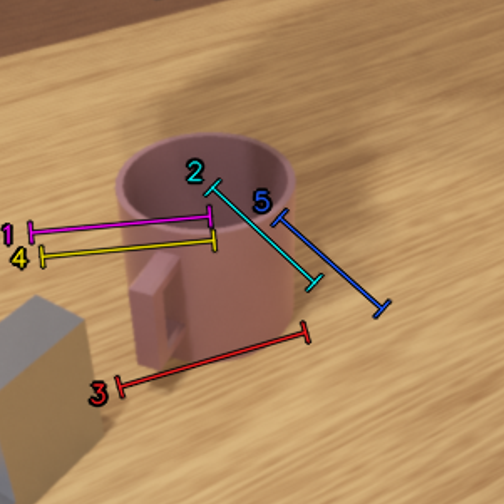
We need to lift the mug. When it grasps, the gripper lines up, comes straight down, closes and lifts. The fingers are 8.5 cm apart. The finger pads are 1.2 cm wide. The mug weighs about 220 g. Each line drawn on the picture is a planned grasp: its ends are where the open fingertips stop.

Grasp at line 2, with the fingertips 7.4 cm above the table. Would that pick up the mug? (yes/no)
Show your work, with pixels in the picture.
Open fingertips: (212, 187) and (314, 282)
Way in: clear.
The fingers overlap it by 0.7 cm from their tips.
Width at the pads: 0.4 cm
Once gripped, the pads press on it about 5° from head-on.
Weight: about 220 g
Center of mass: (205, 263), 3.8 cm horizontally from the middle of where it's gripped
The pads can hold that.
Answer: yes
